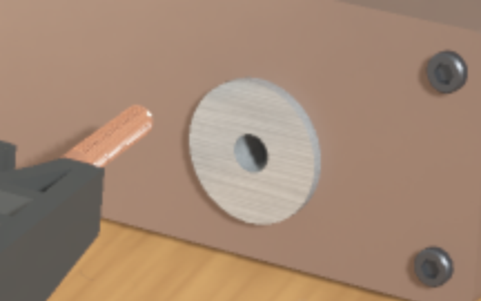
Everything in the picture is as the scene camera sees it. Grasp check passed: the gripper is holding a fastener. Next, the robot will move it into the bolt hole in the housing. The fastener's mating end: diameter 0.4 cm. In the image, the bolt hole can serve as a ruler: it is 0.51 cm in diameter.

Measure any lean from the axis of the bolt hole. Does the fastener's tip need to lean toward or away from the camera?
It needs to lean toward the camera.
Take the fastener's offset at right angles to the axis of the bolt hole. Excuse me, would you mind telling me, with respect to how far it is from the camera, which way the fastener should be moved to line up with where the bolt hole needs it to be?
Nearer the camera
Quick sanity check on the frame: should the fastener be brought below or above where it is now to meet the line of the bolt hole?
Below
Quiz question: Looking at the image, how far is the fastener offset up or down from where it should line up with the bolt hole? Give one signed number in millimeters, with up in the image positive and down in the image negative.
+10.2 mm
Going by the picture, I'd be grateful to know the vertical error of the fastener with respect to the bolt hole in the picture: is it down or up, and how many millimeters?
Up, 10.2 mm
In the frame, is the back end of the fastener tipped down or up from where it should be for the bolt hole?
down
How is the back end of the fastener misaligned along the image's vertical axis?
Tilted down
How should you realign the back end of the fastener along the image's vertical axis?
Tilt it up
